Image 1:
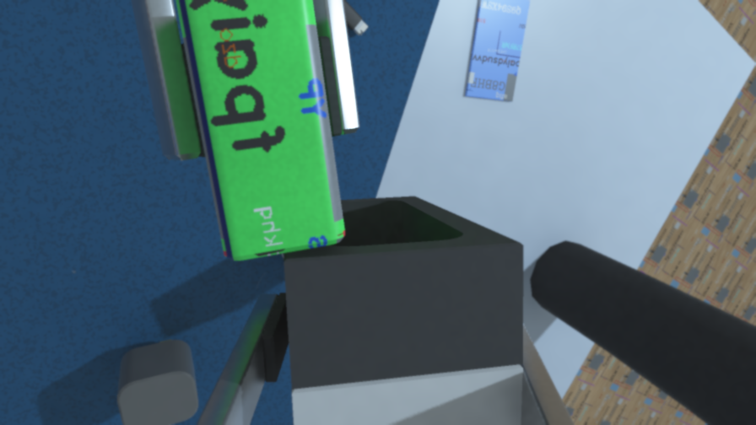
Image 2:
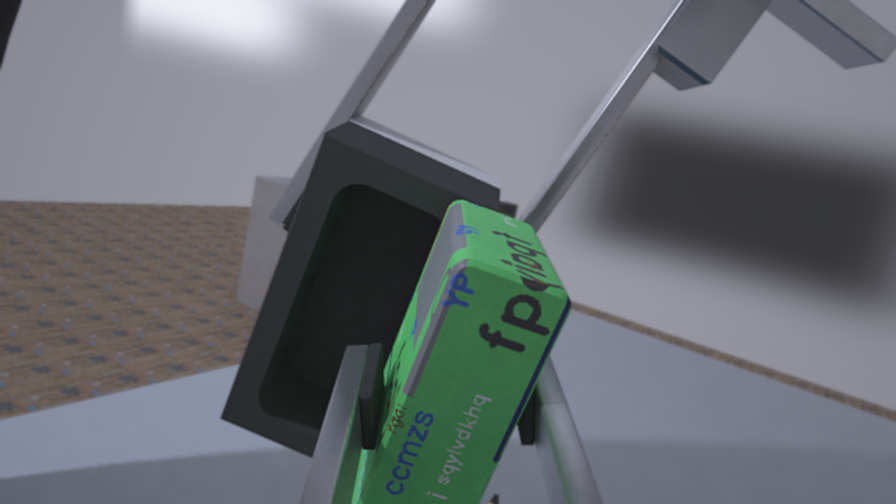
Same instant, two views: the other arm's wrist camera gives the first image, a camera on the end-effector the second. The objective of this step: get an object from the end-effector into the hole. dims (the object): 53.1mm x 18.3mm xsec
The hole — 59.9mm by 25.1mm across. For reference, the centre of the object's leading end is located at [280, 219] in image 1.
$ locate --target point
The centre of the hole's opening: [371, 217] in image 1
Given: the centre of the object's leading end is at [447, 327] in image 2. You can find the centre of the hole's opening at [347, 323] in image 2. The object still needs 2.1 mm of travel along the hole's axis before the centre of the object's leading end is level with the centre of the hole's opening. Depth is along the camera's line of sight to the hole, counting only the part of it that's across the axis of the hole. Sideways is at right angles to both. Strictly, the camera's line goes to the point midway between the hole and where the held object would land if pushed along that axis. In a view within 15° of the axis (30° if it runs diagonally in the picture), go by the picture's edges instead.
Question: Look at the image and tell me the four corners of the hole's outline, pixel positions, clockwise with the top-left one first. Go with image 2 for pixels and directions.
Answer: [342, 173], [458, 225], [352, 453], [251, 409]
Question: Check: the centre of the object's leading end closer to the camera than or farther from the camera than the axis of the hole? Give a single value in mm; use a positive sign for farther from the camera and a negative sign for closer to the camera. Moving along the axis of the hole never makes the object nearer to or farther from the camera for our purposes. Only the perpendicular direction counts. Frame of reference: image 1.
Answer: -11
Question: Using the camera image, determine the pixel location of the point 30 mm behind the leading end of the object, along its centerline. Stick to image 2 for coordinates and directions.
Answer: [450, 405]
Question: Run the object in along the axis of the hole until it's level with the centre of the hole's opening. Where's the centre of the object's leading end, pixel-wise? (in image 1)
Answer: [280, 230]
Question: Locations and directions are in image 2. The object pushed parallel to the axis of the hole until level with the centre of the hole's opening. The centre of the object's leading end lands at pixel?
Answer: [448, 323]
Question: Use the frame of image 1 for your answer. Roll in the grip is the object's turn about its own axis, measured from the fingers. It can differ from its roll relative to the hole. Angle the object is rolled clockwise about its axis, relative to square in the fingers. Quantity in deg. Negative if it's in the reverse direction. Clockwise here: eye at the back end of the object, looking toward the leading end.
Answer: 22
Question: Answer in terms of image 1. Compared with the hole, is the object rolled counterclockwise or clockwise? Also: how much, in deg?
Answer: Counterclockwise, 3 degrees
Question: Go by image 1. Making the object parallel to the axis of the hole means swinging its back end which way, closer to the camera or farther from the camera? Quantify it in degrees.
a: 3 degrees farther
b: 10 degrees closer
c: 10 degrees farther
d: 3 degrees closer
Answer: a
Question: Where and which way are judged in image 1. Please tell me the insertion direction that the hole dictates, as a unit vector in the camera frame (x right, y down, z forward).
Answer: [0.04, 0.99, 0.14]
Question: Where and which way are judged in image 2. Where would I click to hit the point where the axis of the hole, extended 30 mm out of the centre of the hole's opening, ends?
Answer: [304, 398]
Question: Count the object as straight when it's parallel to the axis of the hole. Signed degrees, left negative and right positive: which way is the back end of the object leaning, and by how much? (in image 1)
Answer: -5°
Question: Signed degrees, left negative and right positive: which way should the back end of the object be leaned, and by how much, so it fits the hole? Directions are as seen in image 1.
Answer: +5°
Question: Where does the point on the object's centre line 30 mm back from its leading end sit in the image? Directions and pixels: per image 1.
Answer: [253, 60]
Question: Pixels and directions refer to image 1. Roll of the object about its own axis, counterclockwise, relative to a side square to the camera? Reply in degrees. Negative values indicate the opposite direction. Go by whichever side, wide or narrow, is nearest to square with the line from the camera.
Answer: 1
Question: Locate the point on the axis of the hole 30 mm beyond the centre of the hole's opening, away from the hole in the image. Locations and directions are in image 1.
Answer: [366, 76]
